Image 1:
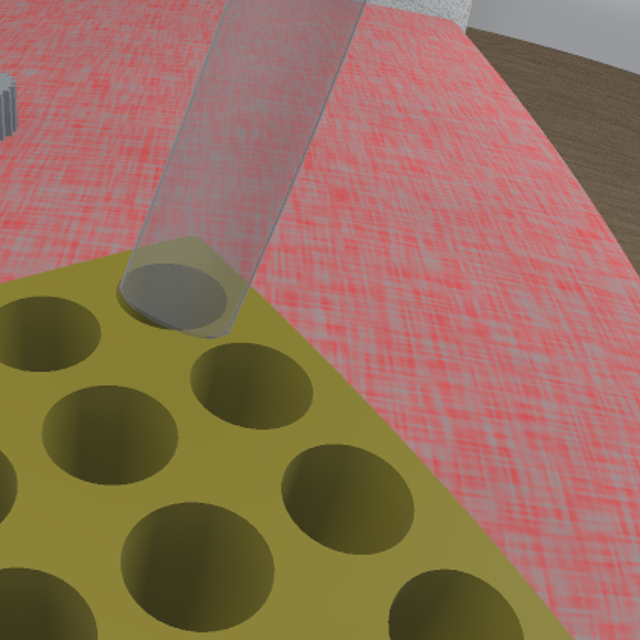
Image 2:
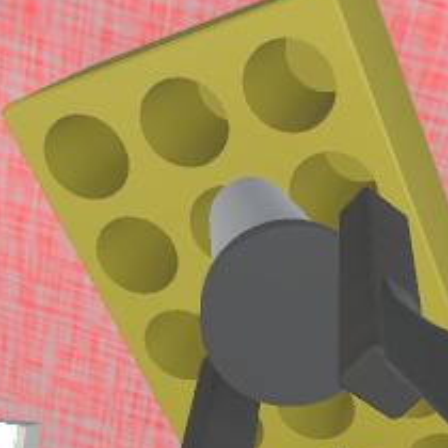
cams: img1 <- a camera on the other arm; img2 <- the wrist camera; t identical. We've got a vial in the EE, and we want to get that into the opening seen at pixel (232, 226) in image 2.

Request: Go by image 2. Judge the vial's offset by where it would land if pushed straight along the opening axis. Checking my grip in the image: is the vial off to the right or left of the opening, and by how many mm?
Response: Right, 11 mm
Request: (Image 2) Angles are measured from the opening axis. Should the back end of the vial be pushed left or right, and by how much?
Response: Left, 20°
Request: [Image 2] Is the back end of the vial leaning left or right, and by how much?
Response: Right, 20°
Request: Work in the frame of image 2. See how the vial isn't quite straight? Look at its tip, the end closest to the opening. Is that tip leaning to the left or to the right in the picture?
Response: Left
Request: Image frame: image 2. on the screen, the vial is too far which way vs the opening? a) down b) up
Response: b
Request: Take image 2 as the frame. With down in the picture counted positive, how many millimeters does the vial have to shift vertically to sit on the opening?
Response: 10 mm
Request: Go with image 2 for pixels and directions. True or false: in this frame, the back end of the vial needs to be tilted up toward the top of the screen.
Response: False
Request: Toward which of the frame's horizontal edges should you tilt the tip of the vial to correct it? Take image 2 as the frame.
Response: Toward the top edge
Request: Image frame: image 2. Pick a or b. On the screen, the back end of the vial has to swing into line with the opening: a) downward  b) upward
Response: a
